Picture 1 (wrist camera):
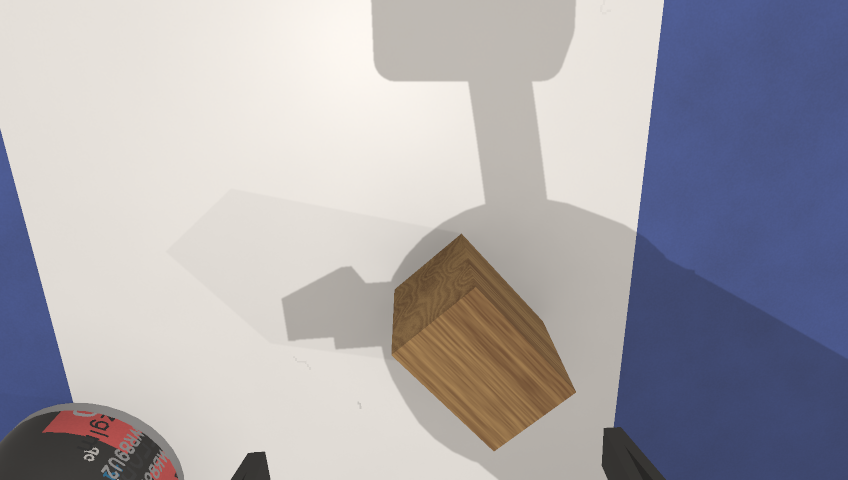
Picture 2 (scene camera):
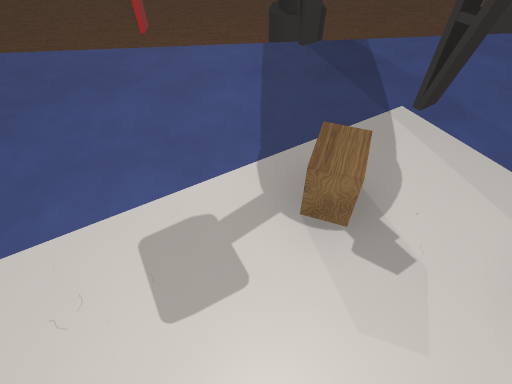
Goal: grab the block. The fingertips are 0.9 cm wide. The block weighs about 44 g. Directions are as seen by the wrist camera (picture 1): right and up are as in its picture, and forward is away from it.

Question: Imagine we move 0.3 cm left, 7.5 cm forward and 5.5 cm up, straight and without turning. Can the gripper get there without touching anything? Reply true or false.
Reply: true

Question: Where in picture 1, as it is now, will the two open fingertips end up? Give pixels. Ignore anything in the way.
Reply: (322, 200) and (517, 187)

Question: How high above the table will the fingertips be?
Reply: 2.0 cm
